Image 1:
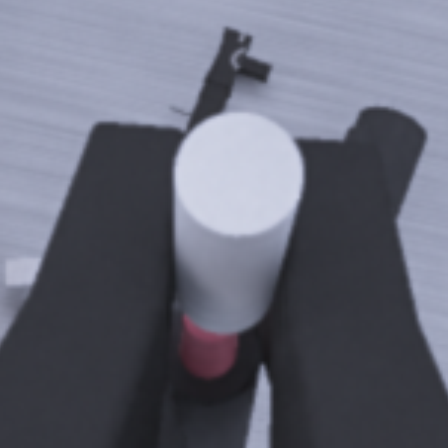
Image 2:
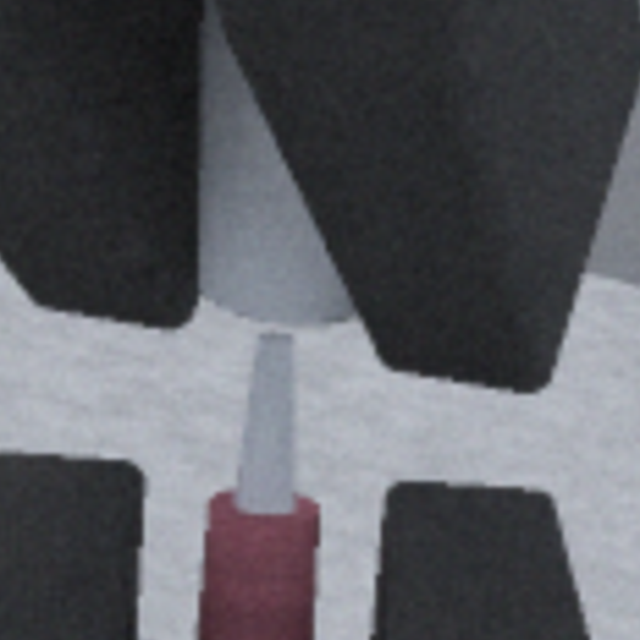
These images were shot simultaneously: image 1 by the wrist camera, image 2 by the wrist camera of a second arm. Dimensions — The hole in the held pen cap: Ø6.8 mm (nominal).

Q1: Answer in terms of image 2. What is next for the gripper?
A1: Swing the held pen cap's back end 2° right and 6° away from the camera, pivoting on its leading end. Shift the held pen cap 1 mm left and 1 mm away from the camera. Then slide it straight on.
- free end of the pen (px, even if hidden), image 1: [213, 288]
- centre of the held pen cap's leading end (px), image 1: [224, 285]
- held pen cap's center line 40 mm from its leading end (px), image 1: [238, 180]
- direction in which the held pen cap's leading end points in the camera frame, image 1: [-0.14, 0.28, 0.95]
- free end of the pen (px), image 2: [276, 337]
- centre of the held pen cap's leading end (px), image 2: [296, 291]
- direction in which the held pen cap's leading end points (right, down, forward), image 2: [-0.06, 0.90, 0.42]
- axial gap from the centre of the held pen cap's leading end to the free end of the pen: 3 mm
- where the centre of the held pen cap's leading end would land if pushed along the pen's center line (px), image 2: [293, 343]
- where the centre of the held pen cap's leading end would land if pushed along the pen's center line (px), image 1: [223, 294]
